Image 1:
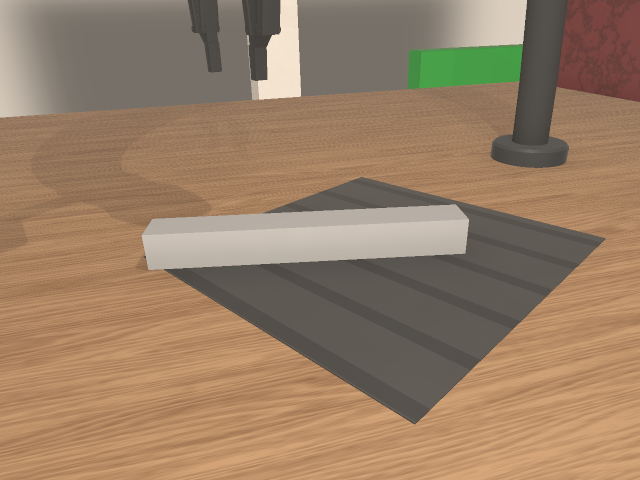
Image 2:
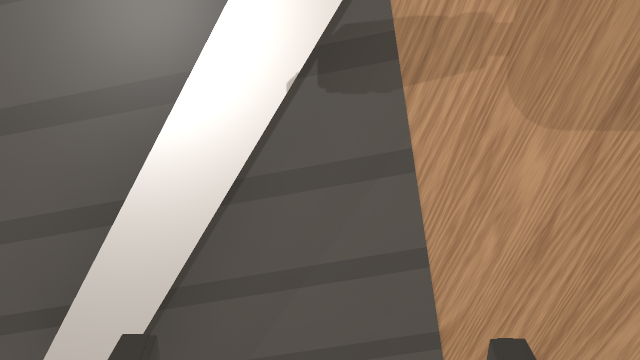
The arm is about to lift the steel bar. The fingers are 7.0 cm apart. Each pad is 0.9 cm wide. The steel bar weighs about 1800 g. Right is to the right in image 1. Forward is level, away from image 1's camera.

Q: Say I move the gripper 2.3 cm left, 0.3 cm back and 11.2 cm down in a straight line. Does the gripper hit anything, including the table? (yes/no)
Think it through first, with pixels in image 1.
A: Path of the gripper's tip: [235, 75] to [220, 216]
Height above the table: 13.2 cm to 2.0 cm
After 10.6 cm, a finger hits the steel bar at [244, 217].
Answer: yes
